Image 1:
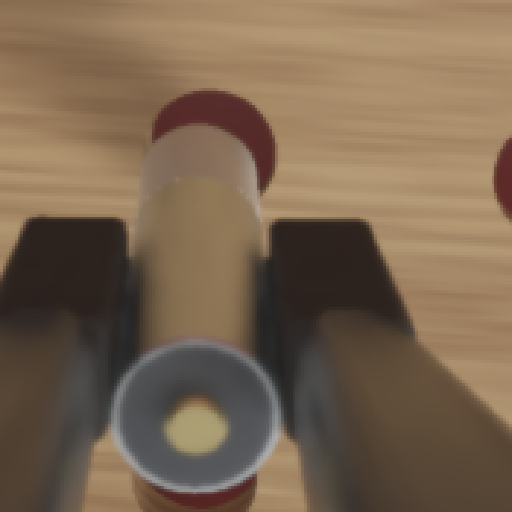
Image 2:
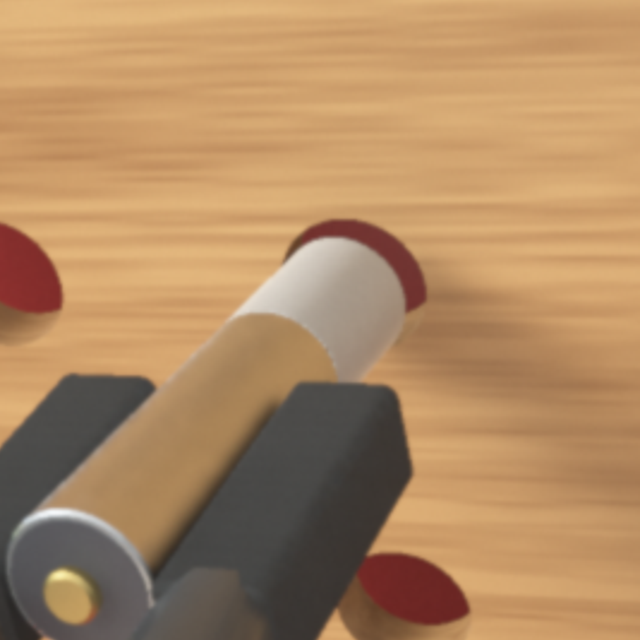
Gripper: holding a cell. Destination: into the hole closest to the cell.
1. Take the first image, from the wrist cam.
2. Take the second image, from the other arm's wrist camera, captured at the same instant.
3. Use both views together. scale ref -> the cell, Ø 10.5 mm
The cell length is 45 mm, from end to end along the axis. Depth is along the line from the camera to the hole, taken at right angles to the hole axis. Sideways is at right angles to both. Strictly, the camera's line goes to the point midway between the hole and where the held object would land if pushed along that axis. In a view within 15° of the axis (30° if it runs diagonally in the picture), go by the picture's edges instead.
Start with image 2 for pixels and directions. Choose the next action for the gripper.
Tilt the cell's tail end 7 deg to the right, pivoting on its tip. Move the cell 1.4 mm further from the camera. Then push it straight in.
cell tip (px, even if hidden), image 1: (198, 178)
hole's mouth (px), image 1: (210, 154)
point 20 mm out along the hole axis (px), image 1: (190, 213)
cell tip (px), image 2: (345, 297)
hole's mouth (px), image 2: (353, 286)
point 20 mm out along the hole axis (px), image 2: (279, 416)
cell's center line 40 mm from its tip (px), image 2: (109, 555)
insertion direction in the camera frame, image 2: [0.26, -0.45, 0.86]
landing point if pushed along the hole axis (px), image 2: (359, 272)
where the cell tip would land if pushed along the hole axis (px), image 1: (202, 167)
